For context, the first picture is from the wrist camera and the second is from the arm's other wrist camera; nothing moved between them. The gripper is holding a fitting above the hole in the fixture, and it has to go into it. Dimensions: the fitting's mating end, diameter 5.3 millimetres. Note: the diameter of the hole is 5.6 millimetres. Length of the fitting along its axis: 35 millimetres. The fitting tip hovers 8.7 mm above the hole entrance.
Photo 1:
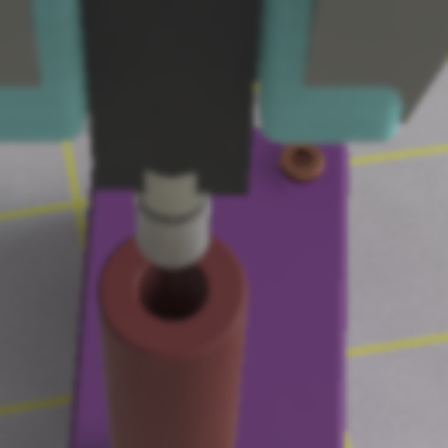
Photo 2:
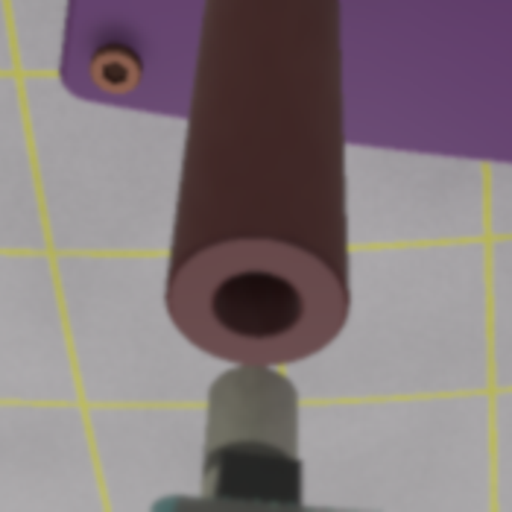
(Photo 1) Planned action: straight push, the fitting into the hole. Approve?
Yes. It's lined up and straight, so slide it straight in.
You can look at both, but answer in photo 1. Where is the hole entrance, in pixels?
(172, 288)
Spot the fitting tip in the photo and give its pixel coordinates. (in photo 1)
(172, 236)
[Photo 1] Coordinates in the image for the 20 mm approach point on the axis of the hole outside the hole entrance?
(172, 159)
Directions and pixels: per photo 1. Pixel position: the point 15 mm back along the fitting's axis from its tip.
(172, 130)
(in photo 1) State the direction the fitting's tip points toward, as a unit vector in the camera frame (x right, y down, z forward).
[0.00, 0.32, 0.95]
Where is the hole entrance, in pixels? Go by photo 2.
(257, 305)
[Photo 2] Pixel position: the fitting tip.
(253, 394)
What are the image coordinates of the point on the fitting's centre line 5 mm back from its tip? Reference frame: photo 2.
(251, 452)
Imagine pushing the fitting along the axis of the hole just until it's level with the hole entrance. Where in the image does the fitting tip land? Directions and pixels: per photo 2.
(257, 305)
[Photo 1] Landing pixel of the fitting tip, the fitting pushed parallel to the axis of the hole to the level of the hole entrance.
(172, 288)
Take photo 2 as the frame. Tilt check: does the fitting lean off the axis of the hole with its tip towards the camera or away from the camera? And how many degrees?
0°
